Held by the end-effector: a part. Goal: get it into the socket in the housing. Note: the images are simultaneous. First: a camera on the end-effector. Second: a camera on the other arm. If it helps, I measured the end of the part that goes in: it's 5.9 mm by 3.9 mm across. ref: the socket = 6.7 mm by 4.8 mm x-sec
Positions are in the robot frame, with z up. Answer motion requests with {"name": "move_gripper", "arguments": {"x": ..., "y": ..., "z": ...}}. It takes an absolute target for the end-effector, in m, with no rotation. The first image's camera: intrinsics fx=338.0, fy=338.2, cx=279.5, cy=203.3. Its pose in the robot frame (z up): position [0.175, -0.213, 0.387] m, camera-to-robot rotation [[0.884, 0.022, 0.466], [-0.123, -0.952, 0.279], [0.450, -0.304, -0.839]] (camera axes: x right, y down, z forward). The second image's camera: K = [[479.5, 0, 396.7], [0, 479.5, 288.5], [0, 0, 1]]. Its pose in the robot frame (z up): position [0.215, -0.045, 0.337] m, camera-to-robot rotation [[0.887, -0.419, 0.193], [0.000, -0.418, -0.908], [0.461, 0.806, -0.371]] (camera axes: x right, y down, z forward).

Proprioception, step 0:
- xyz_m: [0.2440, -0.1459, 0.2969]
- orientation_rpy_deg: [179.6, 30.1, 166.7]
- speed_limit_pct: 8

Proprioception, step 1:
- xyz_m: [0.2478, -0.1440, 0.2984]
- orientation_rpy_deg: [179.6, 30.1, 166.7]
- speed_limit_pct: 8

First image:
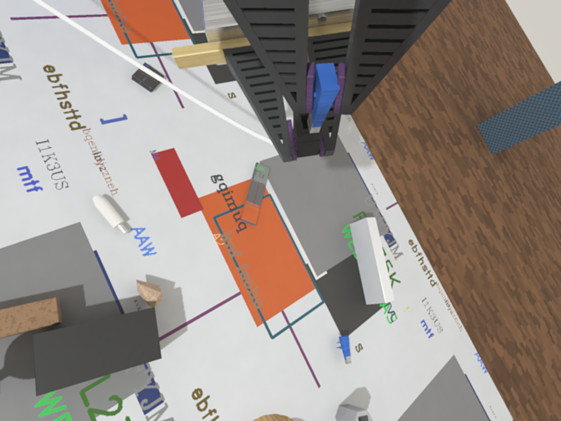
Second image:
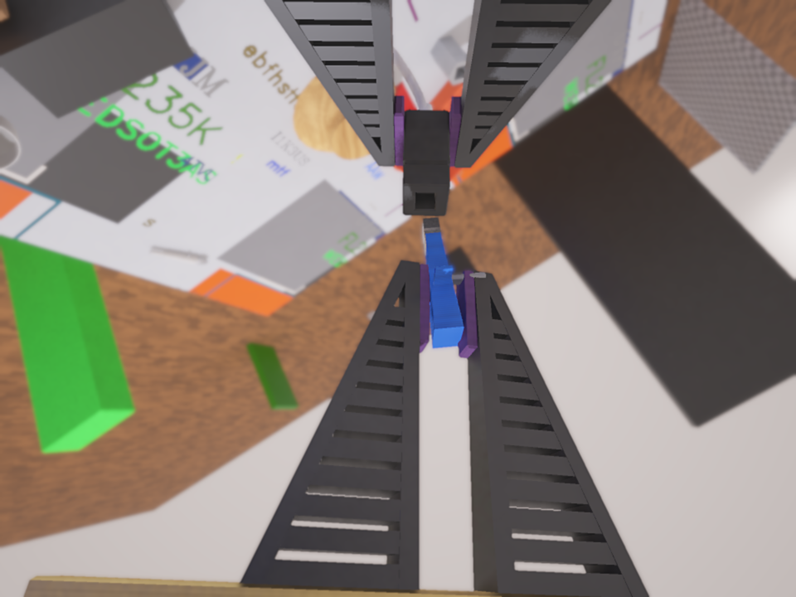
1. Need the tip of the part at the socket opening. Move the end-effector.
{"name": "move_gripper", "arguments": {"x": 0.2481, "y": -0.1392, "z": 0.2950}}

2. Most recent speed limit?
8%
